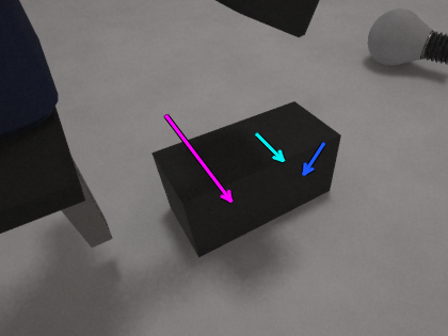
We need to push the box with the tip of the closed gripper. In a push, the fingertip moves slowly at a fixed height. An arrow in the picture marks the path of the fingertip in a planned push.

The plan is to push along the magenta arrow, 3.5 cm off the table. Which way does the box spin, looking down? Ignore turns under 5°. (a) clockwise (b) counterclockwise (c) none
b
